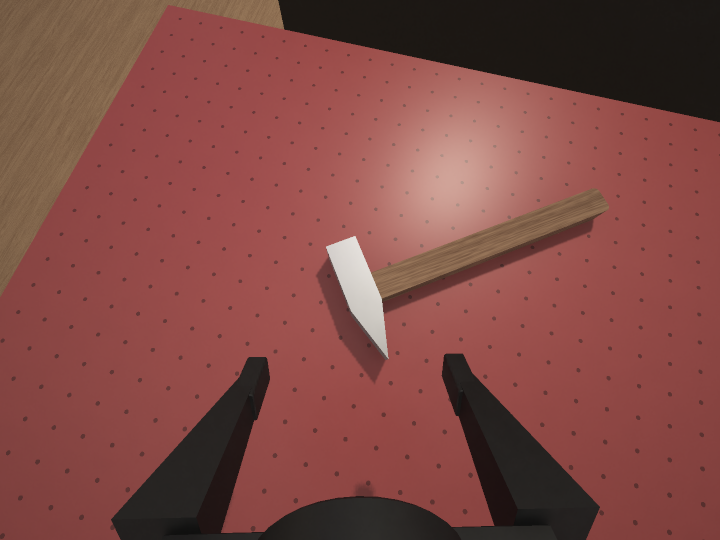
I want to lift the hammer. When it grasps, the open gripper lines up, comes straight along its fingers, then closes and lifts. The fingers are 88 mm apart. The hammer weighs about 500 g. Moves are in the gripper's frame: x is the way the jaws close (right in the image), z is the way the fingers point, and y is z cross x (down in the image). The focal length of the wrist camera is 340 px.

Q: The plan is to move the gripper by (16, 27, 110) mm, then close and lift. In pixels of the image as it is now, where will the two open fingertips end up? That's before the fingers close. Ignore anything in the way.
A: (321, 306) and (426, 304)

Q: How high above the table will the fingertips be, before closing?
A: 11 mm

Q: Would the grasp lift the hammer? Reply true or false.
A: true

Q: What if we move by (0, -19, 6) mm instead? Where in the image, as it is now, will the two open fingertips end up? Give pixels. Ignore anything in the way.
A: (266, 330) and (442, 327)

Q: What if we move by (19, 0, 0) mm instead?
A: (305, 367) and (478, 364)

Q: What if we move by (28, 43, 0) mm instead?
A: (327, 429) and (484, 426)

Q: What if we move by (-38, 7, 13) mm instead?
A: (206, 364) and (367, 361)

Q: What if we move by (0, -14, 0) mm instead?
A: (265, 344) and (445, 341)

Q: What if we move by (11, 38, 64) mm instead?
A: (310, 351) and (432, 348)

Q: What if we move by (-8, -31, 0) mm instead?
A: (244, 315) and (432, 312)

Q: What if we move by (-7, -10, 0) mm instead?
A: (251, 353) and (429, 349)
